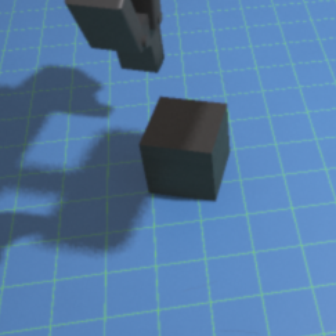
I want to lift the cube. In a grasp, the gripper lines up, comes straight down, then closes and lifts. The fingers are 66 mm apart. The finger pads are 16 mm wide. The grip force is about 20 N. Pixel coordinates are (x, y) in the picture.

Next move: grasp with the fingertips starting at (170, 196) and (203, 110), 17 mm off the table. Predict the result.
It's held firmly, and lifts cleanly.
